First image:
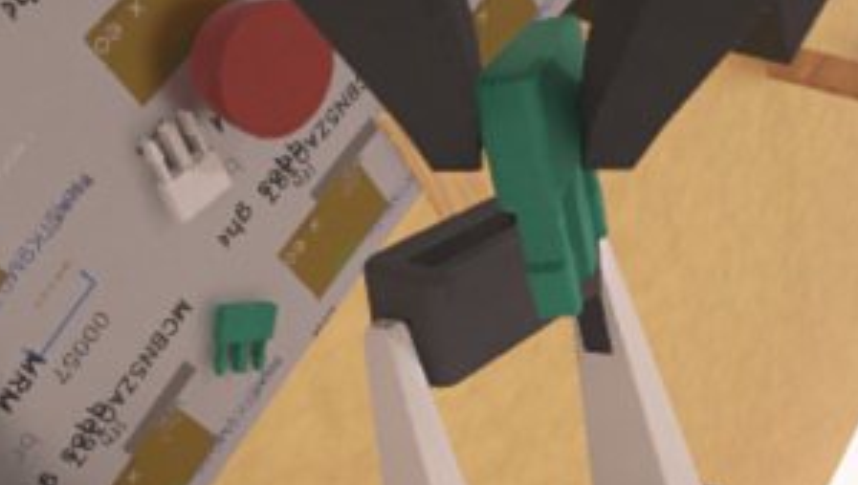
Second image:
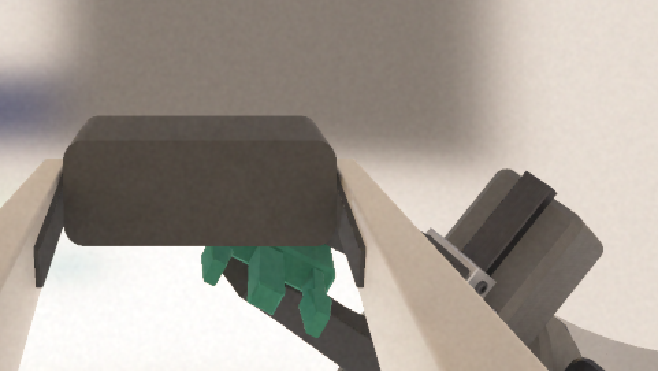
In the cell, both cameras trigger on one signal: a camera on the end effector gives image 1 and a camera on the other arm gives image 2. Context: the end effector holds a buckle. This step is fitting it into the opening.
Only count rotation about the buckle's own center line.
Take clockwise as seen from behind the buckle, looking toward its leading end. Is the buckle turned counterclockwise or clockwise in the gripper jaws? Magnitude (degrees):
clockwise, 13°
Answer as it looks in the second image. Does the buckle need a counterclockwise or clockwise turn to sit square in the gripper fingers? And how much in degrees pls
clockwise, 13°
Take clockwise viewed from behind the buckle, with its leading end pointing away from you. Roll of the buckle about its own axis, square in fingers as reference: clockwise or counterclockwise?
clockwise
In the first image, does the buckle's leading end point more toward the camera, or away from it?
away
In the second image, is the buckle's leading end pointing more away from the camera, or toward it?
toward
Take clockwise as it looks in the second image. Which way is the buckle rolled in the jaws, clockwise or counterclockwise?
counterclockwise
